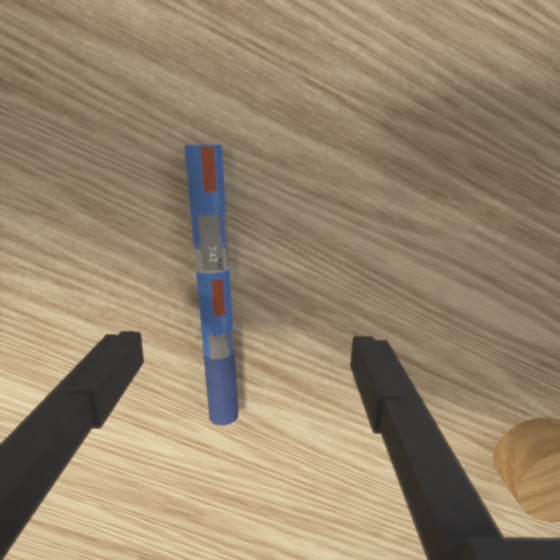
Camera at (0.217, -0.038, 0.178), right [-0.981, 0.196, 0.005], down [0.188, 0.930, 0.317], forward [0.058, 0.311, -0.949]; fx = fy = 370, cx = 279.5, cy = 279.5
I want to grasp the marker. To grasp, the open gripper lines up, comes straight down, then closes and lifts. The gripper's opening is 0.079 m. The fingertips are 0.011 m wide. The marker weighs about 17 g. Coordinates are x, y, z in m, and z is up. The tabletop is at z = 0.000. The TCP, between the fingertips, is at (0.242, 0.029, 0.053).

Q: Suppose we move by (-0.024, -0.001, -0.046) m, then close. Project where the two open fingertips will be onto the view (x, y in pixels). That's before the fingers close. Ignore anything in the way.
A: (222, 291) and (382, 294)

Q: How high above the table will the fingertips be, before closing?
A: 0.007 m

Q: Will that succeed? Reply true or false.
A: false

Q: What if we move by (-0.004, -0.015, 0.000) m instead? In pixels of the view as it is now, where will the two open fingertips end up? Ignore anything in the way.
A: (140, 309) and (355, 314)

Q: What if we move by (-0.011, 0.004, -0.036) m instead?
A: (194, 312) and (361, 316)

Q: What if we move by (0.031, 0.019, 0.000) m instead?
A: (82, 402) and (279, 405)
